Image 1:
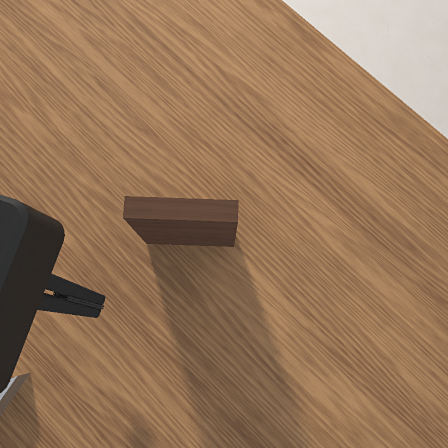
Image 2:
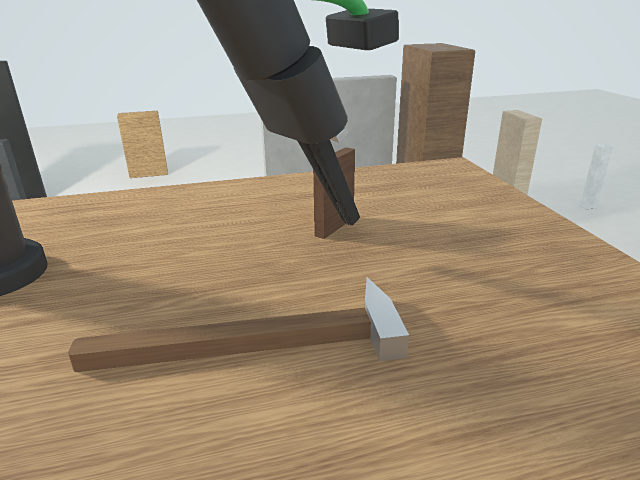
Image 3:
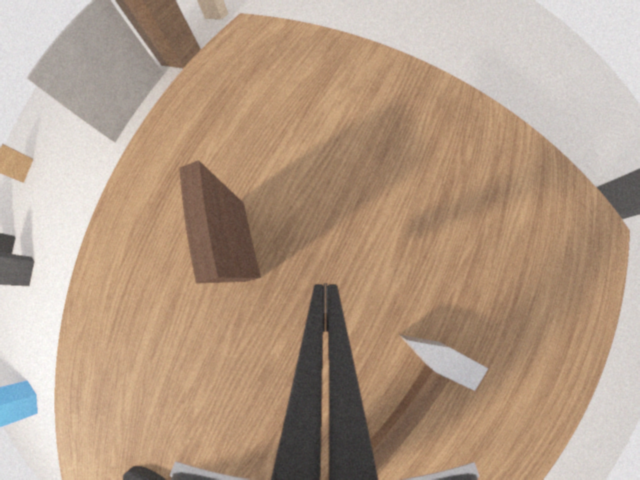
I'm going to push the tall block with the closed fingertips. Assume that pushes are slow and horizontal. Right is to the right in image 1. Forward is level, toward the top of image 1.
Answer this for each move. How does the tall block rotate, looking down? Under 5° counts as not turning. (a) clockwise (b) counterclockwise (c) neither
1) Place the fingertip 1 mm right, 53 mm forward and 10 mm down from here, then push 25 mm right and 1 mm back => c
